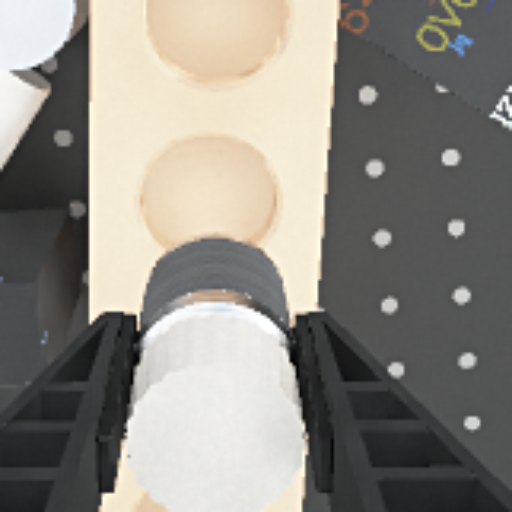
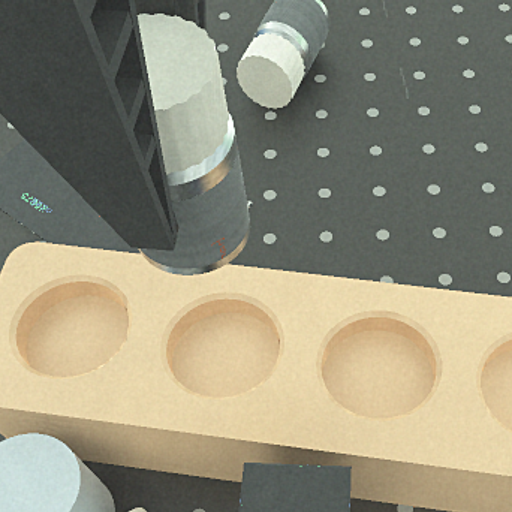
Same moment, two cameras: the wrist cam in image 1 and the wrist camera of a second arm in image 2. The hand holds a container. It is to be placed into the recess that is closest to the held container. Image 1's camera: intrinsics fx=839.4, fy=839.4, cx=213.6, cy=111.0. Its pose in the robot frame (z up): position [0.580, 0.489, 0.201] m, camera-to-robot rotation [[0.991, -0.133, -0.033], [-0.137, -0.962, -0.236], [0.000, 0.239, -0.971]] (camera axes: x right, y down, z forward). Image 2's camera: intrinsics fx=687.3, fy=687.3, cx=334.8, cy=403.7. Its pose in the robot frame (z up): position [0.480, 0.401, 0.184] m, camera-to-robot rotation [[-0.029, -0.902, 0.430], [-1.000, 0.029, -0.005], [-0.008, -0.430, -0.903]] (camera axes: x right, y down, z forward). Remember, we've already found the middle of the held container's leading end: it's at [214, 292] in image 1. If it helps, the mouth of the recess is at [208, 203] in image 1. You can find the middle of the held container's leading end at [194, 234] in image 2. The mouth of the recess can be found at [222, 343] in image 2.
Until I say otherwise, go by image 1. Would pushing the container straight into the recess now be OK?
Yes. It's lined up and straight, so guide it straight in.

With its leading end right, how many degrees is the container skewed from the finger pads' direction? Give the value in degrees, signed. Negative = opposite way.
0

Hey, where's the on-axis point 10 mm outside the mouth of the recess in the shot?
[208, 220]

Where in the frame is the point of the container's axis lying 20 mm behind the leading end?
[215, 356]

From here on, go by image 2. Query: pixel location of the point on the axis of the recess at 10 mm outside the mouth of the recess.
[216, 322]

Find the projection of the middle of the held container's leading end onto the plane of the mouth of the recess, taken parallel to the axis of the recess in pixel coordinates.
[225, 339]

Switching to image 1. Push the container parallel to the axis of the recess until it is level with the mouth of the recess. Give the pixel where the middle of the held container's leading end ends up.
[214, 206]
